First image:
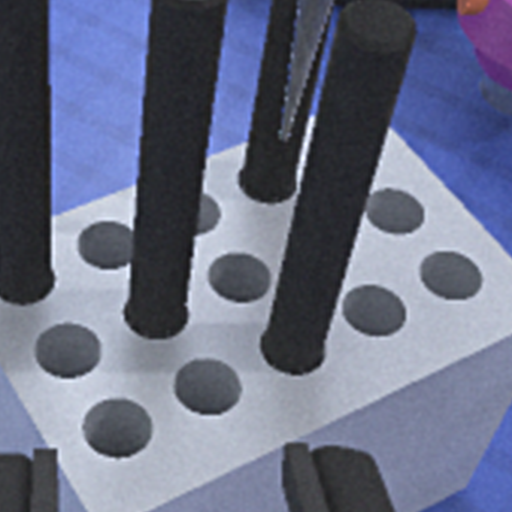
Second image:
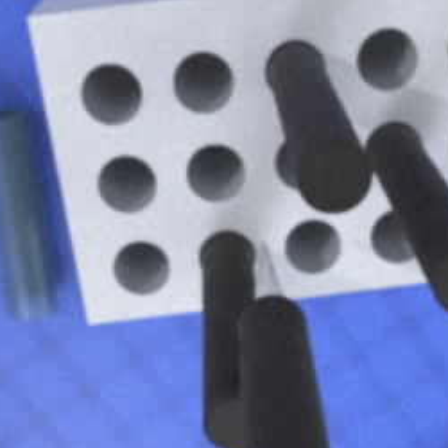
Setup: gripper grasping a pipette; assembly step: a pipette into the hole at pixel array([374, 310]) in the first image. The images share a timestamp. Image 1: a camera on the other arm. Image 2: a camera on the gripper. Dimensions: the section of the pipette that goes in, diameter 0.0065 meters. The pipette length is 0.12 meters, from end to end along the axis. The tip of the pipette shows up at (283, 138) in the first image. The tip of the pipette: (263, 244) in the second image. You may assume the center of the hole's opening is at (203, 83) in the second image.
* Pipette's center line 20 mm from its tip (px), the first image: (302, 57)
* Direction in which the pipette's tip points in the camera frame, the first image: [-0.07, 0.59, 0.81]
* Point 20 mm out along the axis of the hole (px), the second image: (203, 104)
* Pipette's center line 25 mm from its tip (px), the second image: (268, 289)
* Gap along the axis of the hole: 26 mm
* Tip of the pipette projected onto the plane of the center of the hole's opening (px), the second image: (257, 204)
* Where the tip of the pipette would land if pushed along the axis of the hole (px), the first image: (264, 230)
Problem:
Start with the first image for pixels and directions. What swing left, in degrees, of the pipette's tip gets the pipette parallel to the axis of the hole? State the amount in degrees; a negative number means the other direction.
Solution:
-1
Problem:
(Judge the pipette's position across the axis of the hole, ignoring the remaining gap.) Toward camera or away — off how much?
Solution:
13 mm away from the camera.
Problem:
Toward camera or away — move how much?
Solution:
13 mm toward the camera.
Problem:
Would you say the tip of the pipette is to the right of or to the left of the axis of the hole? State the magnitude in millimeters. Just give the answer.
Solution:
25 mm left
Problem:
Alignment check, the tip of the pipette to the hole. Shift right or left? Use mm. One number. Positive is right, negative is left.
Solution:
25
